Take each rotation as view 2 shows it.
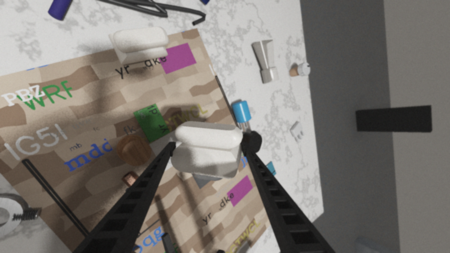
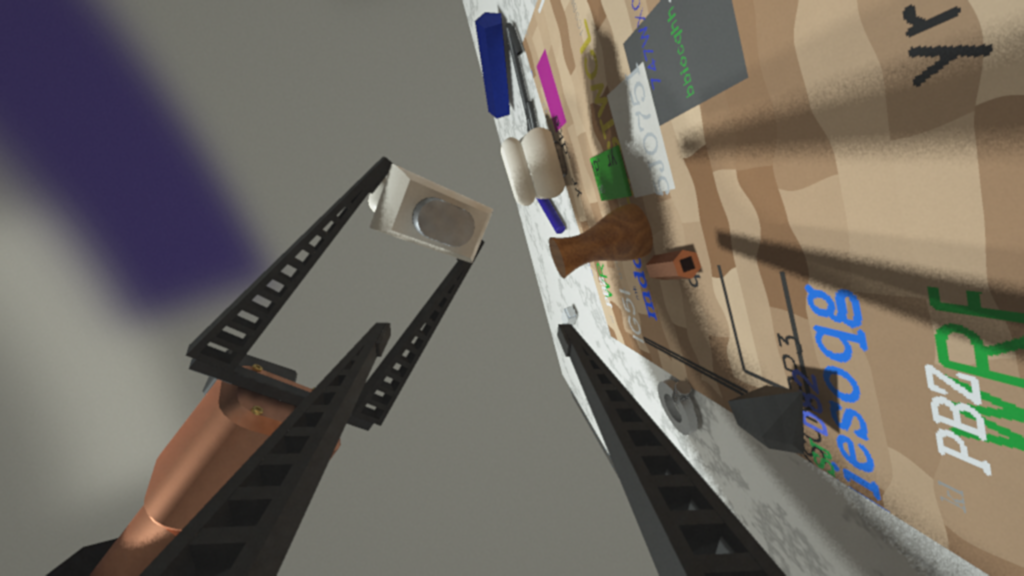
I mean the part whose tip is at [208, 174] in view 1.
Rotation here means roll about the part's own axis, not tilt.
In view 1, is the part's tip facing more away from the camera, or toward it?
Away

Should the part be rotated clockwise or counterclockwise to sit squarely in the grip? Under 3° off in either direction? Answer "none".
Clockwise

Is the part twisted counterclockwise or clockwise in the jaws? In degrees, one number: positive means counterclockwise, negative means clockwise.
+17
